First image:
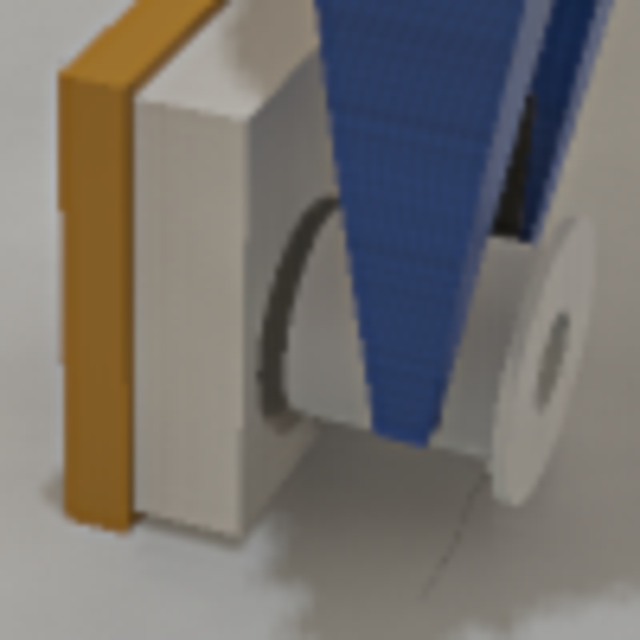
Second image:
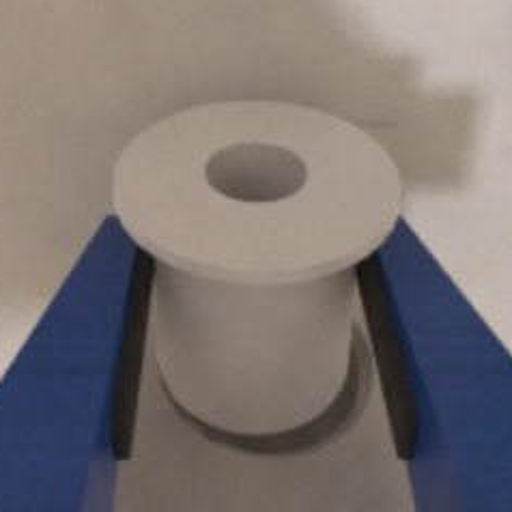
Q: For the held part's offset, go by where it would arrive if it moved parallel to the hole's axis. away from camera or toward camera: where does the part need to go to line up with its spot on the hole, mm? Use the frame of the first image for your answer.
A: toward camera, 2 mm
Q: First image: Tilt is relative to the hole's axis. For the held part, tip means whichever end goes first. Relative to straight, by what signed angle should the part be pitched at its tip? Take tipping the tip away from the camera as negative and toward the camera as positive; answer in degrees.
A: -3°
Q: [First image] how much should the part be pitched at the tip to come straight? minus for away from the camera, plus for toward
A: -3°
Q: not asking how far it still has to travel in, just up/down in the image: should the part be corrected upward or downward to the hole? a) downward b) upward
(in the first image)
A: a
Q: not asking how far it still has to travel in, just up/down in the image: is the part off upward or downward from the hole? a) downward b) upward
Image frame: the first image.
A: b
